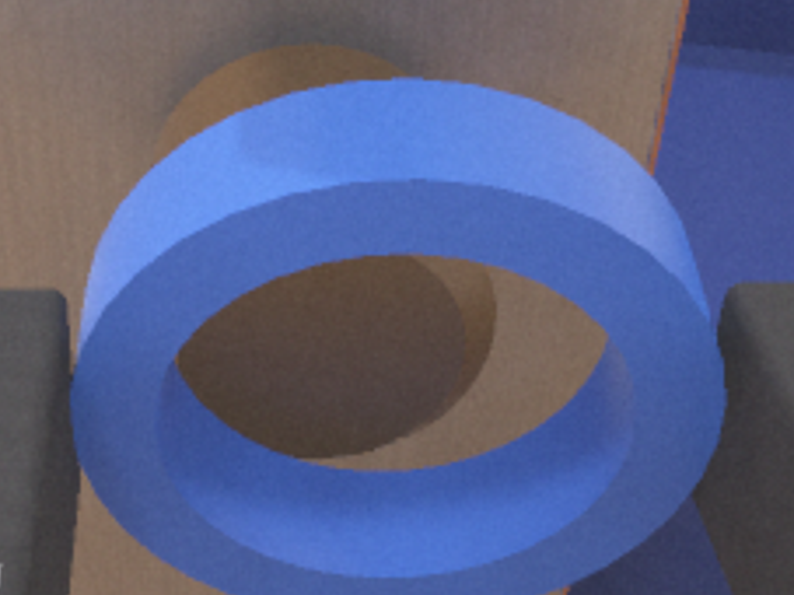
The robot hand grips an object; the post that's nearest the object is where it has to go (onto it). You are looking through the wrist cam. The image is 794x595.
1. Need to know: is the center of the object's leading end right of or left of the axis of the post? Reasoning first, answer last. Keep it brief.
Leading end at [386, 326], post at [321, 353]
Gap along the axis ≈ 3.2 mm
Pushed straight on, it lands at [381, 289]
Its miss has a component of 66.9 px right
Scale that way ≈ 18.2 px/mm
Offset = 66.9 / 18.2 = 3.7 mm
Answer: right
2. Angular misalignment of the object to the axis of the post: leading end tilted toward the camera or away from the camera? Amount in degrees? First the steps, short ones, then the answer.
If it were straight, the object would be seen about 39° from end-on
It's seen about 44° from end-on
Its back end leans 44 - 39 = 5° away from the camera, so its leading end points toward the camera
Answer: toward, 5 degrees
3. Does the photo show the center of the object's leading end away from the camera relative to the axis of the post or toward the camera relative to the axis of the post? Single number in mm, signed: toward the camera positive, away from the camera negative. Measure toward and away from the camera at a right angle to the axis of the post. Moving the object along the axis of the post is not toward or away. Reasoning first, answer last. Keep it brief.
Leading end at [386, 326], post at [321, 353]
Gap along the axis ≈ 3.2 mm
Pushed straight on, it lands at [381, 289]
Its miss has a component of 56.5 px toward the camera
Scale that way ≈ 14.19 px/mm
Offset = 56.5 / 14.19 = 4.0 mm
Answer: 4.0
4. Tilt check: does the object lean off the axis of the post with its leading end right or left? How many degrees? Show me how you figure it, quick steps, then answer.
Leading end at [386, 326]
10 mm back along its center line: [394, 472]
If it were straight, that would be at [407, 457]
The difference has a component of 13.8 px left
At about 21.15 px/mm, that's 13.8 / 21.15 = 0.7 mm
Its back end leans asin(0.7 / 10) = 4° that way, so its leading end points right
Answer: right, 4 degrees
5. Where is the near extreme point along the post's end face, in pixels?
[304, 237]
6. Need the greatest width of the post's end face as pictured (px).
288 px
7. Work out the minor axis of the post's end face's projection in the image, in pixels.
221 px
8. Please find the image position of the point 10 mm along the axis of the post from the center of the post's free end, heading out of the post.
[334, 479]
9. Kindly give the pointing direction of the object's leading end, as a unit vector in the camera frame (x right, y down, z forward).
[0.03, -0.69, 0.72]
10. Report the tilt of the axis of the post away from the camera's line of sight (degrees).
40 degrees
